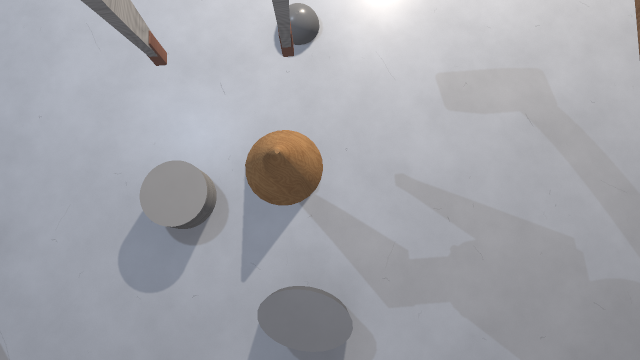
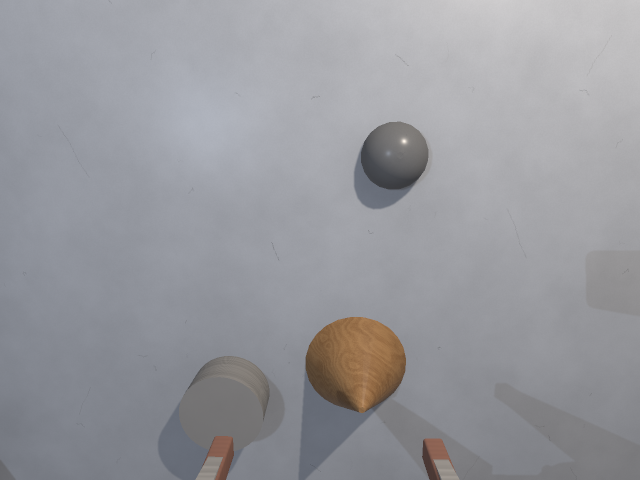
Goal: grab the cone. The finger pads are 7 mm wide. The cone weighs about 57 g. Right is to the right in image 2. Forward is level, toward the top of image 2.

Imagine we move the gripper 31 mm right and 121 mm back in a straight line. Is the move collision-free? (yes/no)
yes
